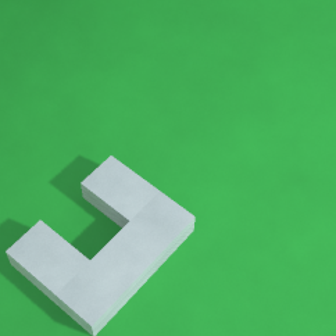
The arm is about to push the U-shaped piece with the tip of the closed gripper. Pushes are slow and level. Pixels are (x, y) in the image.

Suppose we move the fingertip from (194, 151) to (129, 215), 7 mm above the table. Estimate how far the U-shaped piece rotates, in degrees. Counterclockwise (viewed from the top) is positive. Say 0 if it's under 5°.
0
